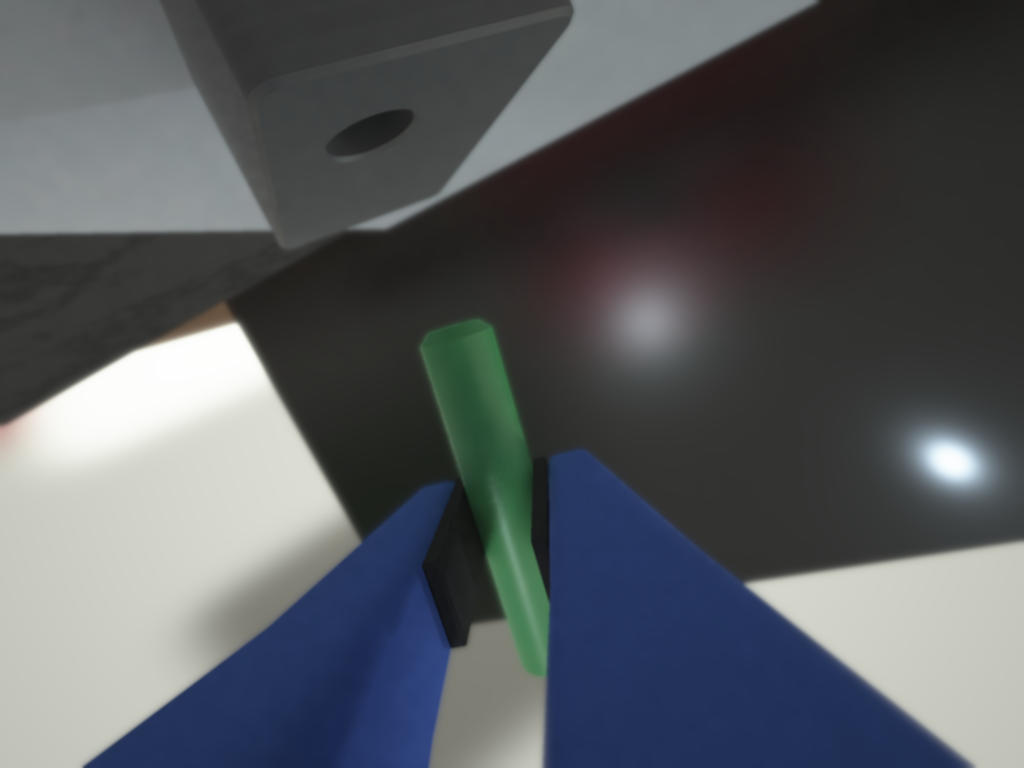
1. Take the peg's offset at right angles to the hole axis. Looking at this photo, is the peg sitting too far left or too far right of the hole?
It's sitting too far left.
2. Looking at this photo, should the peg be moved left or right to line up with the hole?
It should be moved right.
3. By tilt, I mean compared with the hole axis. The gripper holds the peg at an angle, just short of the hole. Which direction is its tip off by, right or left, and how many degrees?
Right, 8 degrees
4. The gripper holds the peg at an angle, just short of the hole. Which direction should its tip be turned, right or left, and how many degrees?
Left, 8 degrees
